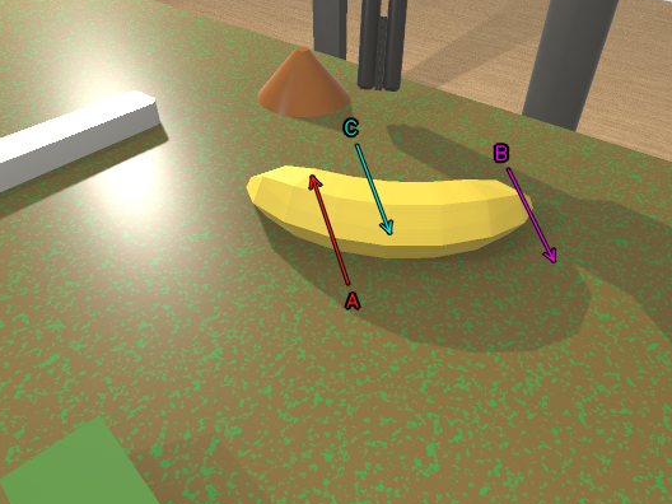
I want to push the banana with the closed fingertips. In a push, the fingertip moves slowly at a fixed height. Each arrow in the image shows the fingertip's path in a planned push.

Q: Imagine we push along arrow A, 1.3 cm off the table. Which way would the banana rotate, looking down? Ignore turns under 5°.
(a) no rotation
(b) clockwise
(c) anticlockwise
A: b

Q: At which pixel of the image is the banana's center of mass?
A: (388, 211)

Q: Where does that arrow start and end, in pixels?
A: From (348, 283) to (312, 177)
